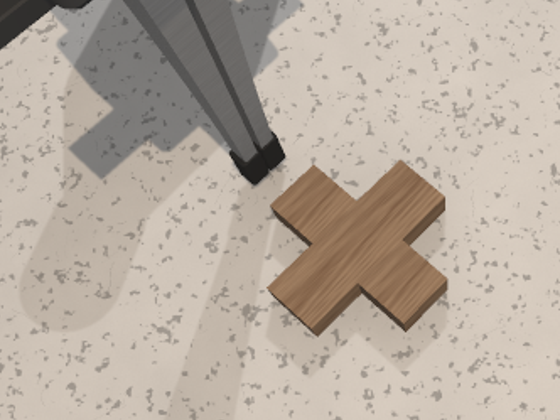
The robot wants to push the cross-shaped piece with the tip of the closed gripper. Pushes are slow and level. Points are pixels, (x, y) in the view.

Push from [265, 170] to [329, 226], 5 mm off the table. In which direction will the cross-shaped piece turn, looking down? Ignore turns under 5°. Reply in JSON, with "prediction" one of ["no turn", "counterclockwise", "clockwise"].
{"prediction": "no turn"}
